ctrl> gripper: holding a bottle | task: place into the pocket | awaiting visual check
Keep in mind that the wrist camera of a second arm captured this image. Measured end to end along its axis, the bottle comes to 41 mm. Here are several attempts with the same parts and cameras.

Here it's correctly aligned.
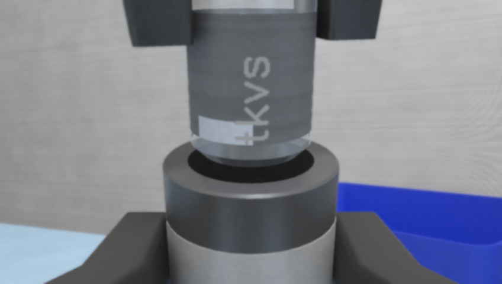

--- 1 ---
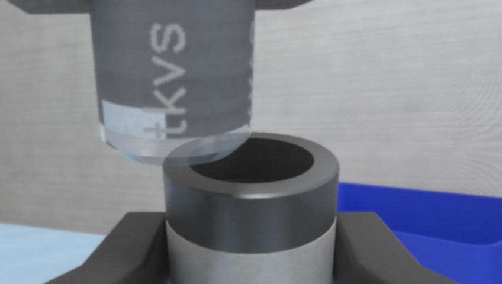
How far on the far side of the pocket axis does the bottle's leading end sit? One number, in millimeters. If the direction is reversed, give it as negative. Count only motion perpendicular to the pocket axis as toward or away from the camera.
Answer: -12.2
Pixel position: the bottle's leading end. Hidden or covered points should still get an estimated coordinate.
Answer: [178, 143]

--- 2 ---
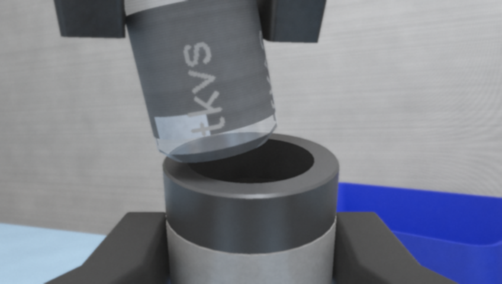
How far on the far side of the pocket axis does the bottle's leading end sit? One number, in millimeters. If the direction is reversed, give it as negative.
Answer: -1.6
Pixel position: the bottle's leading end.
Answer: [220, 146]

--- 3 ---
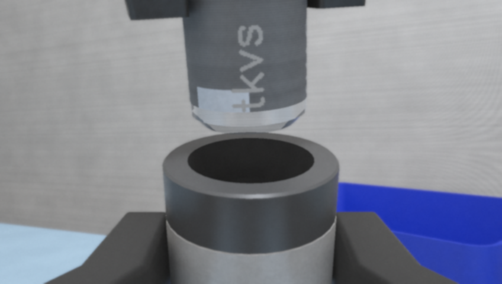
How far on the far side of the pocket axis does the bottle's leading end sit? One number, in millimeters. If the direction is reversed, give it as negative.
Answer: 4.4
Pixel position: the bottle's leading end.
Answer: [249, 119]

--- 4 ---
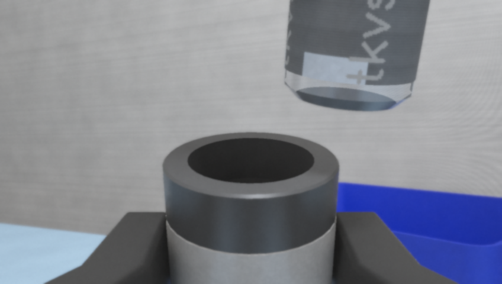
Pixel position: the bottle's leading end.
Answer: [344, 97]

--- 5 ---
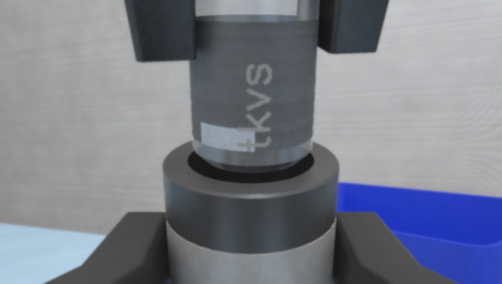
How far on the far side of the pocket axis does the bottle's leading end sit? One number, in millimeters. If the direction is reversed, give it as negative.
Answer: 0.1
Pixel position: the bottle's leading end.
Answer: [252, 154]

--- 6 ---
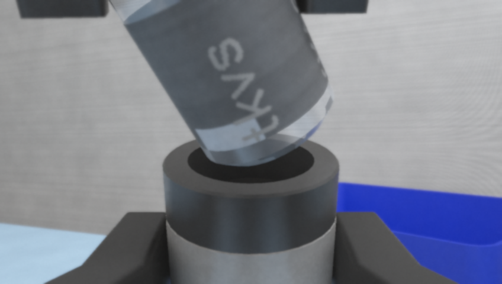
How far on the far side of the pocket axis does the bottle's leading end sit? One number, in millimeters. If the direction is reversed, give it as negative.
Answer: -10.0
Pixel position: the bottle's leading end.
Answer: [272, 129]

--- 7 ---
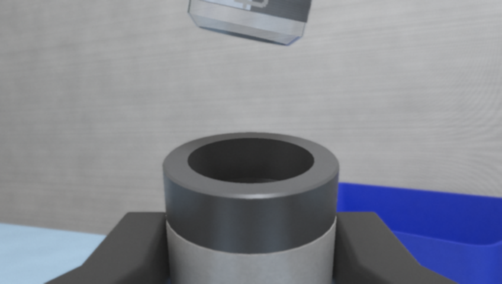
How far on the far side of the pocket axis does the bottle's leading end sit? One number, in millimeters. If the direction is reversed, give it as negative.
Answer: 6.5
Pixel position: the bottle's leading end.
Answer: [243, 35]
